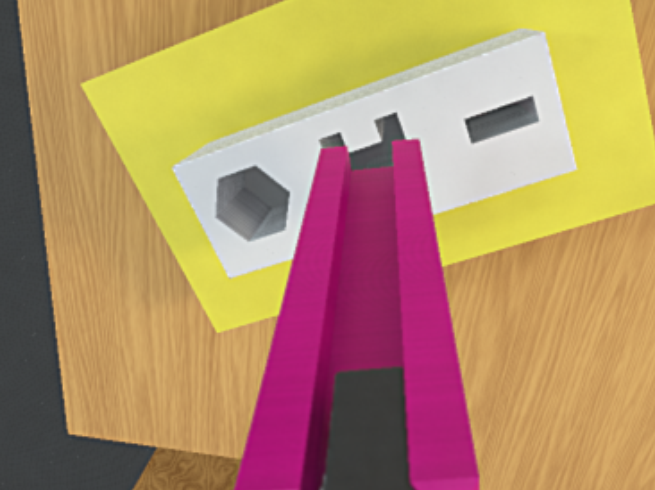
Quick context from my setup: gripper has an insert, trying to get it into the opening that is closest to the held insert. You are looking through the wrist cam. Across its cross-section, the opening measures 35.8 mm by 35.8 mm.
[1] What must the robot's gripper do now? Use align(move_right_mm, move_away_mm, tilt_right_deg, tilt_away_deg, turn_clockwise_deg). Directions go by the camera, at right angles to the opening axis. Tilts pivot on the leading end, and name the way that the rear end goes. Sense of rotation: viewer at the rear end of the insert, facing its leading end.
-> align(-3.6, 2.5, -5, -7, -14)
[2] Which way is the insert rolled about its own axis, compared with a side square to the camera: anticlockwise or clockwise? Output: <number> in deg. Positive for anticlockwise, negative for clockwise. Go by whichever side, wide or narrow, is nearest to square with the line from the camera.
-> 7
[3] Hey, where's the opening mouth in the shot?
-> (371, 164)
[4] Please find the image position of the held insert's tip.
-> (375, 186)
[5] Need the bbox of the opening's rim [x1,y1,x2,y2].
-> [321, 115, 420, 209]
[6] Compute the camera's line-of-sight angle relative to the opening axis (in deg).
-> 16
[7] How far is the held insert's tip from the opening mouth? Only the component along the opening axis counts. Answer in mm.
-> Can't tell exactly from this far: roughly 19 to 43 mm. A closer look would help.
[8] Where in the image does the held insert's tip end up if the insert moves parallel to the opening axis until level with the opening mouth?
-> (380, 160)
